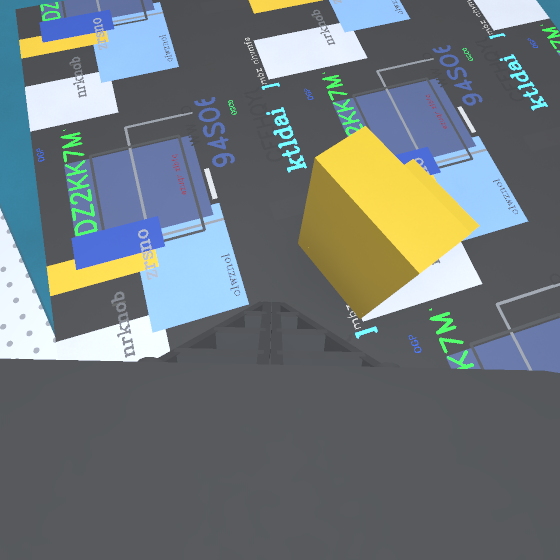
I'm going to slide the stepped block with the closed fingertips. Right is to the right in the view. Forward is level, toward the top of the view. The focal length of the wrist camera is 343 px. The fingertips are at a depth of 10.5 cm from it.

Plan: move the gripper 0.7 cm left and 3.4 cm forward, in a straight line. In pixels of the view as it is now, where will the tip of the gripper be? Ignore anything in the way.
(251, 209)

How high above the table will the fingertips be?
6.4 cm

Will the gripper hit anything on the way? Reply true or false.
false

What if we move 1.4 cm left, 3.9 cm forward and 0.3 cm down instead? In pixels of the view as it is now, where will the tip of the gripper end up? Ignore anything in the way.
(230, 201)

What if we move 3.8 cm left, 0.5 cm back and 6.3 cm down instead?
(190, 349)

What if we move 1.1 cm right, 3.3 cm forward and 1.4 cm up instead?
(310, 189)

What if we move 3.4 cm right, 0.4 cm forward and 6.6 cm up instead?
(543, 162)

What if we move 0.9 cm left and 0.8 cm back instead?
(239, 336)

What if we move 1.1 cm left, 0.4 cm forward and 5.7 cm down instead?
(247, 327)

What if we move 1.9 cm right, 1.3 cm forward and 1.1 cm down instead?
(325, 280)
